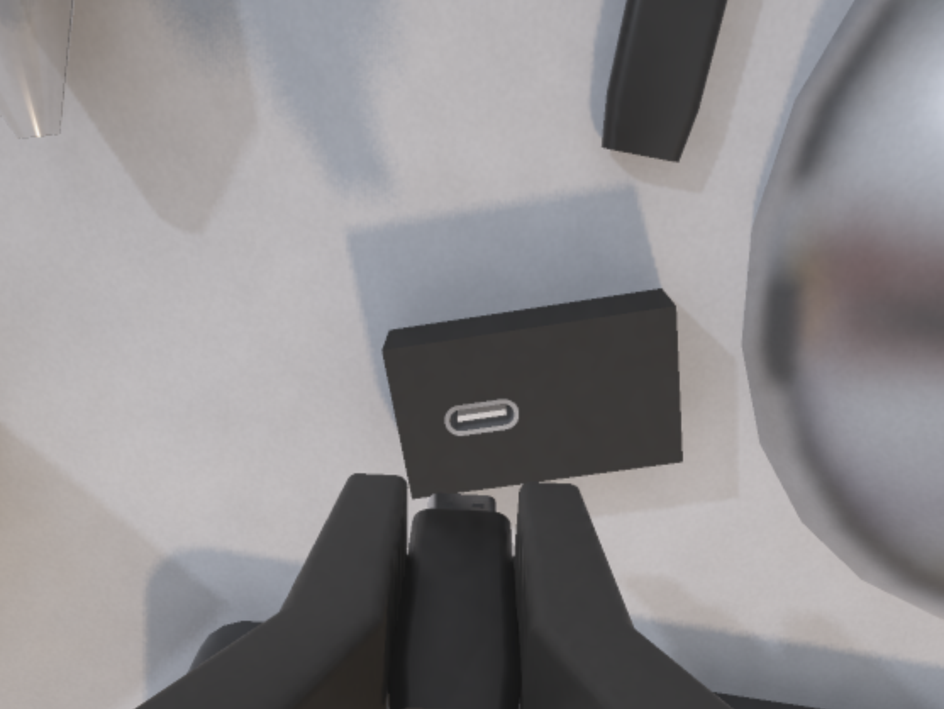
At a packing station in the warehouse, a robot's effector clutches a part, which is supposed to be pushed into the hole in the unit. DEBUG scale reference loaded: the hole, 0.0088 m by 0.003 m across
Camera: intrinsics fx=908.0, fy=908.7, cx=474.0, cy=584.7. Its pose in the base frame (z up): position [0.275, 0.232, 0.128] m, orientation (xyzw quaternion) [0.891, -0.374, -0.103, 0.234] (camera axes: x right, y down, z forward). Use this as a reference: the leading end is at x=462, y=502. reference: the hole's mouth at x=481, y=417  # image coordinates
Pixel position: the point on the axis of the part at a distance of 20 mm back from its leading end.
x=459, y=584
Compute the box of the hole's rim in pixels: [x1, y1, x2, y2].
[449, 403, 514, 431]
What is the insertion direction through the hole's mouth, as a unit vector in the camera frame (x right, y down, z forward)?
[0.01, -0.49, 0.87]
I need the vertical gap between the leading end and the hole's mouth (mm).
16.2
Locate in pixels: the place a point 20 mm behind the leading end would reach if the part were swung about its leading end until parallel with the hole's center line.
x=458, y=583
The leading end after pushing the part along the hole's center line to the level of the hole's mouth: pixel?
x=464, y=453
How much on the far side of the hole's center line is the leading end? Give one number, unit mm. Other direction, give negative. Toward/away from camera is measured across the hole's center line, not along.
5.2
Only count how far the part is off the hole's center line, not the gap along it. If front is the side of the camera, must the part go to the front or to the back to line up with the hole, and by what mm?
To the front, 5.2 mm.
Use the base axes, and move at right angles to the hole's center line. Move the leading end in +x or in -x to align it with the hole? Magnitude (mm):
5.3 mm +x
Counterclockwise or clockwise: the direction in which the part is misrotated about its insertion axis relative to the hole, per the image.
clockwise
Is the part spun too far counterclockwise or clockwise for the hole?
Clockwise
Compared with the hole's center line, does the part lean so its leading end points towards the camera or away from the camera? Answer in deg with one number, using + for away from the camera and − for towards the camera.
0
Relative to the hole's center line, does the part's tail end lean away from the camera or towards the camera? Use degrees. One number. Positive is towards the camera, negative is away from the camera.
0
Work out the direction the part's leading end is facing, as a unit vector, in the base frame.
[0.00, 0.00, -1.00]
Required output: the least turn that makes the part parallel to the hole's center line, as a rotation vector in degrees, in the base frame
[0, 0, 0]
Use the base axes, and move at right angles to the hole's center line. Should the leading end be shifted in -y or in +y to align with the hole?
+y
